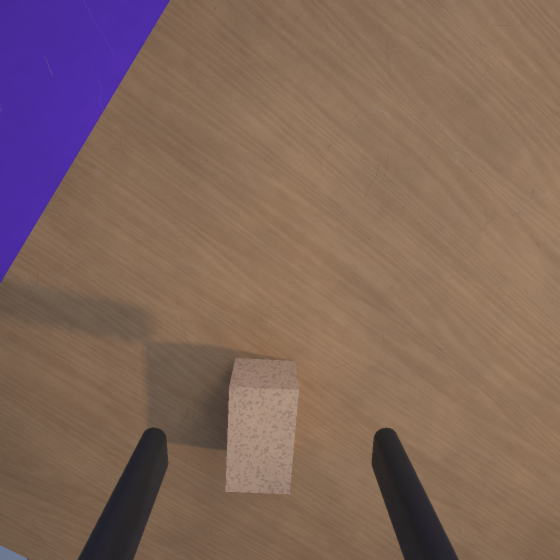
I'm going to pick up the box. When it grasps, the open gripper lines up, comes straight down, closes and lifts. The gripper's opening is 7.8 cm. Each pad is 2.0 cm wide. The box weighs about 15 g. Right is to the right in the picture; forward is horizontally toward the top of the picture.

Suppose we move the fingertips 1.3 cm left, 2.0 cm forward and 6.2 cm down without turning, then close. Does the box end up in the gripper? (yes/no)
no

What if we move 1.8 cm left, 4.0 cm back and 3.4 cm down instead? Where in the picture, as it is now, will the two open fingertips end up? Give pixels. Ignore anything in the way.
(156, 471) and (313, 471)

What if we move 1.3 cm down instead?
(176, 428) and (364, 428)
